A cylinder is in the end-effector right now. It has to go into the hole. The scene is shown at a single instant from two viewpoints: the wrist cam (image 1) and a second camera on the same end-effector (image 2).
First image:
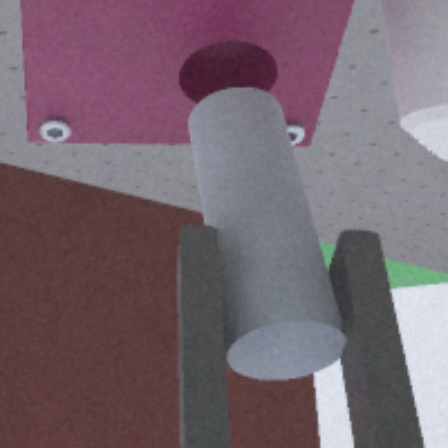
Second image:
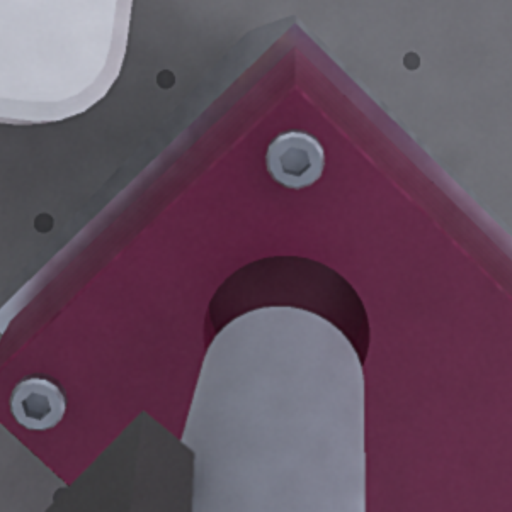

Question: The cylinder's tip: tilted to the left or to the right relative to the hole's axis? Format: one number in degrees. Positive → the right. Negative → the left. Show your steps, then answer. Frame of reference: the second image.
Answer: Tip at (281, 383)
20 mm back along its center line: (268, 487)
If it were straight, that would be at (280, 491)
The difference has a component of 12.3 px to the left
At about 11.9 px/mm, that's 12.3 / 11.9 = 1.0 mm
Its tail end leans asin(1.0 / 20) = 3° that way, so its tip points to the right
Answer: 3
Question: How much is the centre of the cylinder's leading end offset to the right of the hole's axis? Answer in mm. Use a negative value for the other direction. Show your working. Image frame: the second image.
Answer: Tip at (281, 383), hole at (286, 334)
Gap along the axis ≈ 10.9 mm
Pushed straight in, it lands at (282, 337)
Its miss has a component of 3.5 px to the left
Scale that way ≈ 9.29 px/mm
Offset = 3.5 / 9.29 = 0.4 mm
Answer: -0.4
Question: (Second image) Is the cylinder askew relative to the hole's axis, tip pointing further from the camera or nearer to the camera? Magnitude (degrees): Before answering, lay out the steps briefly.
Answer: If it were straight, the cylinder would be seen about 26° from end-on
It's seen about 25° from end-on
Its tail end leans 26 - 25 = 1° nearer to the camera, so its tip points further from the camera
Answer: further, 1°
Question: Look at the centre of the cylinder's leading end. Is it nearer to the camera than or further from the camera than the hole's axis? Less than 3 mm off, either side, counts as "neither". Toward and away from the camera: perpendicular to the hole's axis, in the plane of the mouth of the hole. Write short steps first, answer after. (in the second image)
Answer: The second image: tip at (281, 383), hole at (286, 334)
The first image: tip at (235, 119), hole at (227, 76)
Let g be the gap along the axis, d the offset away from the second image's camera, and s the offset to the right in the second image
s ≈ -0.4 mm
In the second image it looks 4.8 mm out along the axis: 0.41 g + 0.91 d = 4.8
In the first image it looks 7.6 mm out along the axis: 0.73 g - 0.58 d + 0.36 s = 7.6
Solving: g = 10.9 mm, d = 0.4 mm
Answer: neither
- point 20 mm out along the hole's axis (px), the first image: (241, 164)
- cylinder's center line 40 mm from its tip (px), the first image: (284, 339)
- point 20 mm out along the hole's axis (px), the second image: (285, 424)
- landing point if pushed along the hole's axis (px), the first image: (228, 74)
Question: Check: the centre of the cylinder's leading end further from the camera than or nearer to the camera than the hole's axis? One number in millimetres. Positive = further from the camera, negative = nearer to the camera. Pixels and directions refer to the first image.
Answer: -0.5
